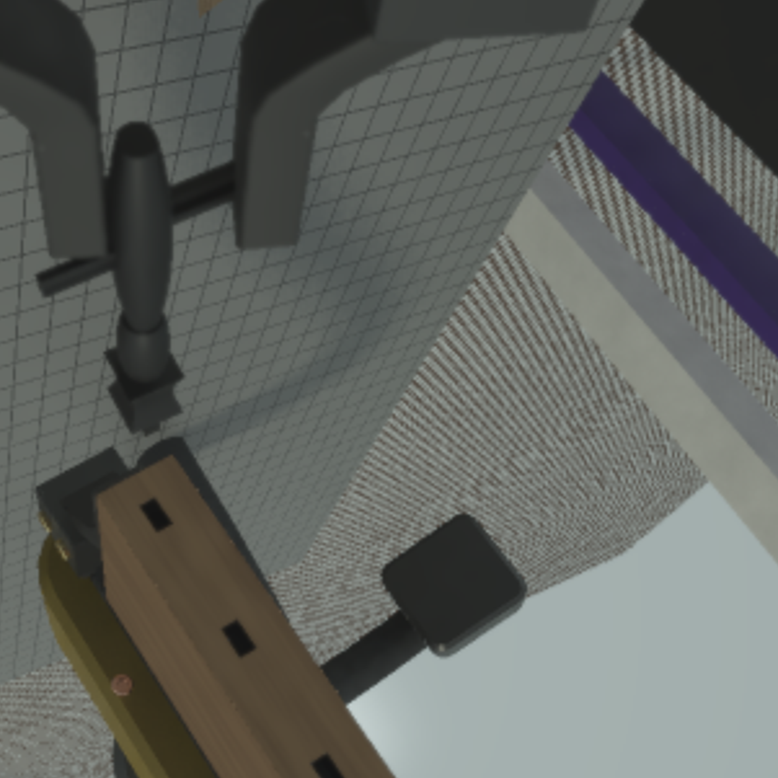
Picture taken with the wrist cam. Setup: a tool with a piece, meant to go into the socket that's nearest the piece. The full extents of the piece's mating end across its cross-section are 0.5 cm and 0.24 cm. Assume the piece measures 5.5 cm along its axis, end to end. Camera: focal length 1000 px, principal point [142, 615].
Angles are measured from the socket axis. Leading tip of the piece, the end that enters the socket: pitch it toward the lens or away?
Toward the lens
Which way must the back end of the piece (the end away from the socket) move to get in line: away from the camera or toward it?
Away from the camera
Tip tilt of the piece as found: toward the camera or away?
As found, the tip is tilted 2° away from the camera.
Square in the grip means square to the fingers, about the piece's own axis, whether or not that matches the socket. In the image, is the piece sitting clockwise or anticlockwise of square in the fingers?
anticlockwise
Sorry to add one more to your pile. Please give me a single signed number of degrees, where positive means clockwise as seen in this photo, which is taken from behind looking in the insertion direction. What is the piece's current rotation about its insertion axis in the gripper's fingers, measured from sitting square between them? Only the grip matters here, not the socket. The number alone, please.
-23
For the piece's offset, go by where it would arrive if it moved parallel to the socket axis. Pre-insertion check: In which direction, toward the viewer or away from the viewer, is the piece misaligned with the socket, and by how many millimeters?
Away from the viewer, 3.3 mm
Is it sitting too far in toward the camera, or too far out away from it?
Too far out away from it
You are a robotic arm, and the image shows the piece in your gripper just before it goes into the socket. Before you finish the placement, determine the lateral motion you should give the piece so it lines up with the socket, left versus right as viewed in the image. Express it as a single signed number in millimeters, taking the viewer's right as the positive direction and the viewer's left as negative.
+1.9 mm
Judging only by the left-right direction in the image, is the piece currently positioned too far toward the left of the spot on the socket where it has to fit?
Yes
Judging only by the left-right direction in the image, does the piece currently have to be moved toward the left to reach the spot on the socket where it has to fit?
No
